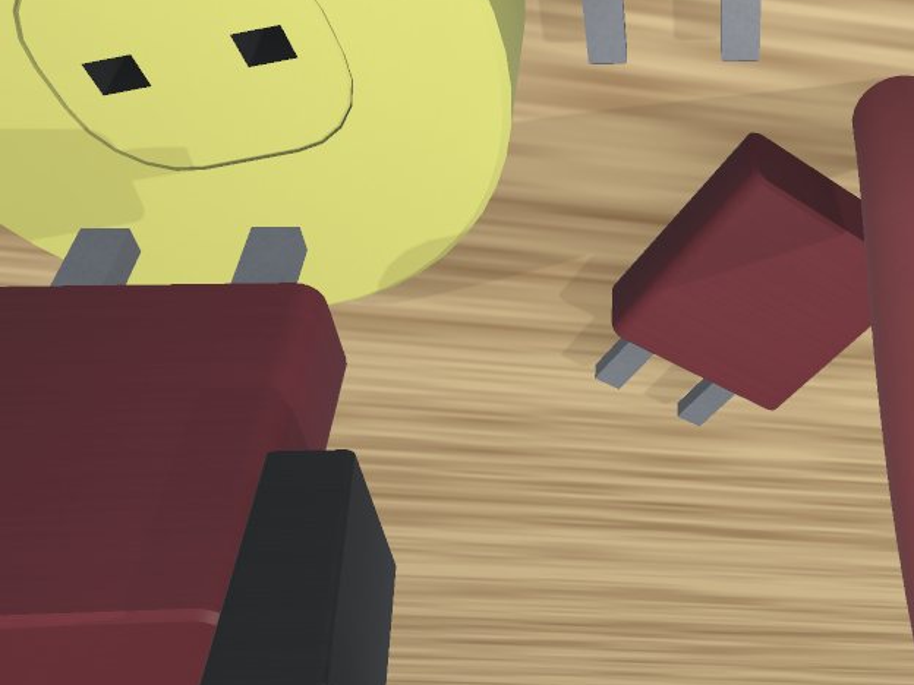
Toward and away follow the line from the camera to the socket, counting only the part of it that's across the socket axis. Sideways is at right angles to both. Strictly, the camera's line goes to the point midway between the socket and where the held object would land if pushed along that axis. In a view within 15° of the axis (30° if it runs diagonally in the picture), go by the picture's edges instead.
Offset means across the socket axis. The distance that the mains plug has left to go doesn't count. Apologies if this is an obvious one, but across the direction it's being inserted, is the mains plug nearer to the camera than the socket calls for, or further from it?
further
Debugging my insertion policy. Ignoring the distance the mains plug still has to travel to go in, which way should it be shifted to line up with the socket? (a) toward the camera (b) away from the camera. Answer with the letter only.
a
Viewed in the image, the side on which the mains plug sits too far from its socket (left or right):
Right
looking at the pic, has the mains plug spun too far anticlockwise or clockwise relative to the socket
clockwise
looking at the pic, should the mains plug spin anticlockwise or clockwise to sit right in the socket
anticlockwise
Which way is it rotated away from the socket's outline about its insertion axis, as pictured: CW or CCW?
CW
